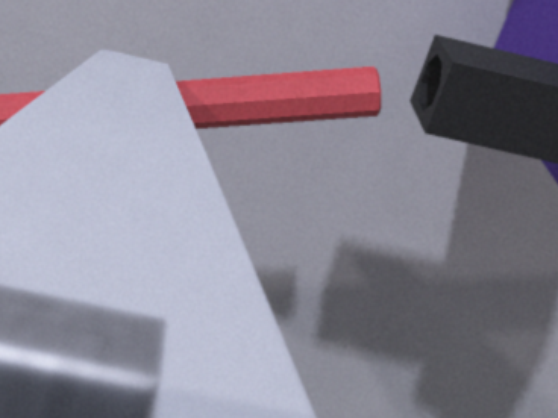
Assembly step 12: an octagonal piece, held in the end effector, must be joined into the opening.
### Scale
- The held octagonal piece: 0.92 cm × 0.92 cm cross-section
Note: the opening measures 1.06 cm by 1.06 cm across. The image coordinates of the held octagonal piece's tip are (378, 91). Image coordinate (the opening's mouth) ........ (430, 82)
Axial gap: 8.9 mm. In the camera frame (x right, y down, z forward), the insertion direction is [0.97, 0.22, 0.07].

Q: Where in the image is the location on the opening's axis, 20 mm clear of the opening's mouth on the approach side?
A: (331, 59)

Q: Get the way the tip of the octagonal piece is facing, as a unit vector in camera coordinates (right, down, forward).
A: [0.99, -0.07, -0.08]

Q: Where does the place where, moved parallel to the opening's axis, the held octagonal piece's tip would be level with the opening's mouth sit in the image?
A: (420, 101)

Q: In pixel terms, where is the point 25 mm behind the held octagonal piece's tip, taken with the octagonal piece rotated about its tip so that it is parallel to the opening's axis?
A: (255, 62)

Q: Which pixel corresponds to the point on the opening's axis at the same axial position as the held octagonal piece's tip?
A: (386, 72)

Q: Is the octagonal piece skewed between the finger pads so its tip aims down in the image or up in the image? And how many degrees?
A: 19 degrees up

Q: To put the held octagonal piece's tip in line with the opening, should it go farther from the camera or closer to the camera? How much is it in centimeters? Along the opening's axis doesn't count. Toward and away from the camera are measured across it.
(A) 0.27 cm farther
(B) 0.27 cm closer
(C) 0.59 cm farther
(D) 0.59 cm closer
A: B

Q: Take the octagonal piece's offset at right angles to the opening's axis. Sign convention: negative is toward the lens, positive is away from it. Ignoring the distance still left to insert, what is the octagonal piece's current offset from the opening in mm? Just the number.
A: 2.7

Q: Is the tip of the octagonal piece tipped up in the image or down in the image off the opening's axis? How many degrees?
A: 17 degrees up

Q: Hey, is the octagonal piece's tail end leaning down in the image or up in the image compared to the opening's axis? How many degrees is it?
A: 17 degrees down

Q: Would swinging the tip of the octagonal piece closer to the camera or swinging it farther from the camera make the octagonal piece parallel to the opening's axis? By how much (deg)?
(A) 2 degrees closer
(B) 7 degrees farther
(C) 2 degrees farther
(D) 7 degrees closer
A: B

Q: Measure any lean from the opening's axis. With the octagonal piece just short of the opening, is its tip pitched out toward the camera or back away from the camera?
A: Out toward the camera
